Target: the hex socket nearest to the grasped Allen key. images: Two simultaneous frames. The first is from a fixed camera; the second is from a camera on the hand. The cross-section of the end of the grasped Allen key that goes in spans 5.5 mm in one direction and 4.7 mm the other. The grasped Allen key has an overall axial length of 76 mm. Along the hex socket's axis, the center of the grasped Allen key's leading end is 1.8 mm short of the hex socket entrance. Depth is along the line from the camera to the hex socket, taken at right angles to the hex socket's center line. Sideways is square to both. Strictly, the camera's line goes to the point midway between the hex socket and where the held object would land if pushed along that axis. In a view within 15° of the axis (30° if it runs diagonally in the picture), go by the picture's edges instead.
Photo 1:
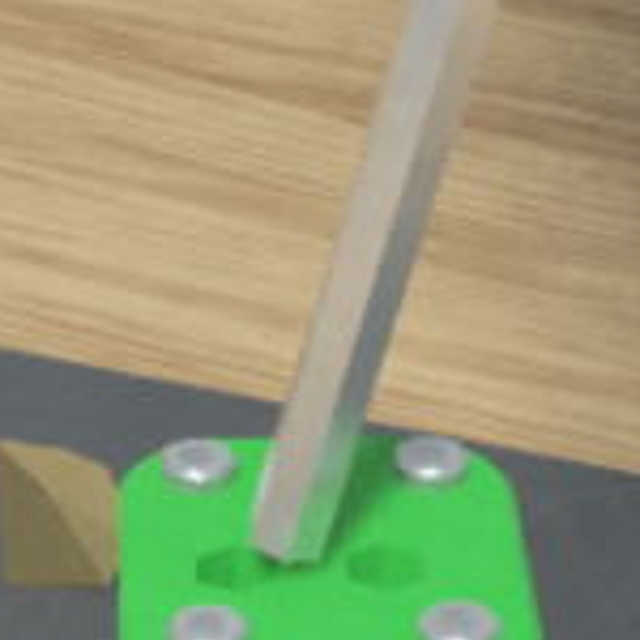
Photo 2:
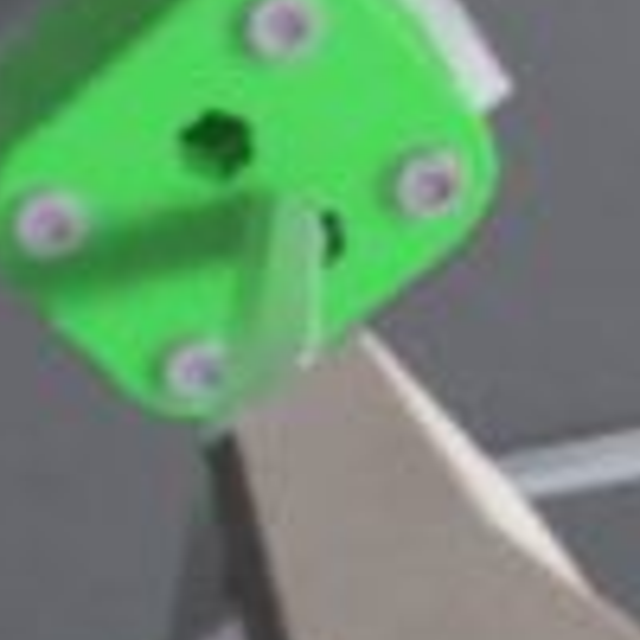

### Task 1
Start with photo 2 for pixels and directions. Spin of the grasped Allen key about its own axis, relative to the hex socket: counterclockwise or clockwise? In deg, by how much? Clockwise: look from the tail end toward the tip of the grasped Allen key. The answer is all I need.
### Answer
Clockwise, 1.1°
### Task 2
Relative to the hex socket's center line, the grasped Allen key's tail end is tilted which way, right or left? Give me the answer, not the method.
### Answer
Left
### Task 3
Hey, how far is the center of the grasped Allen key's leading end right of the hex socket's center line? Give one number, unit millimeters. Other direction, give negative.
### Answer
-1
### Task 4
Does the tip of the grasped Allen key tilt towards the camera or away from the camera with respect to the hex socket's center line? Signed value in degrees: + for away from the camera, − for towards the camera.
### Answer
13.2
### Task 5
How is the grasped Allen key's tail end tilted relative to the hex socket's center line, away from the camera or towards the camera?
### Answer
Towards
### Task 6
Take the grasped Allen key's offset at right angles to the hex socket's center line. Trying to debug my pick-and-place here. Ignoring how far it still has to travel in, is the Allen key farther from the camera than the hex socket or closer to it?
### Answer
Closer
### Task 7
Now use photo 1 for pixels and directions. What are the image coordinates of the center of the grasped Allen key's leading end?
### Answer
[282, 545]
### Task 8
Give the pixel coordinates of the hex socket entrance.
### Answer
[235, 568]
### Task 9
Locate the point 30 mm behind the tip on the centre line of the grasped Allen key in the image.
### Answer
[413, 127]
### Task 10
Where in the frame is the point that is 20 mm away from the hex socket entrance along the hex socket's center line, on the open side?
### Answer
[237, 293]
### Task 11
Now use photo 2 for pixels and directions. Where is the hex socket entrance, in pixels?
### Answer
[307, 240]
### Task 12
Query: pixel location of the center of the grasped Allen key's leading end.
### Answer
[285, 221]
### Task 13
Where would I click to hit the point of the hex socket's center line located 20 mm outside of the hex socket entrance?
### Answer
[355, 375]
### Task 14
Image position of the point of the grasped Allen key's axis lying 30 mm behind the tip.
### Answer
[270, 349]
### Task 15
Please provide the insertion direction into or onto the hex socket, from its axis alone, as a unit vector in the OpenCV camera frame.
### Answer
[-0.01, -0.44, 0.90]
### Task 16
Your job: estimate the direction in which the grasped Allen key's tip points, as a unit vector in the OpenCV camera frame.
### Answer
[0.17, -0.27, 0.95]
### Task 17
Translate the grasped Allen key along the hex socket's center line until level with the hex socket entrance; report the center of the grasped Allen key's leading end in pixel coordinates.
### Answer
[281, 210]
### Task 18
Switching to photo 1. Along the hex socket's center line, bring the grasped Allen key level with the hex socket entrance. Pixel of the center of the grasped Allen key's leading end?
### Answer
[282, 569]
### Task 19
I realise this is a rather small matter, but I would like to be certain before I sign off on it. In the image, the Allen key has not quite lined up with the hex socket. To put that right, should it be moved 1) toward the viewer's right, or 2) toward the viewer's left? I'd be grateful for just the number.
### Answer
2
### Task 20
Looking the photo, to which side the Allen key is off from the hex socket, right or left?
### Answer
Right
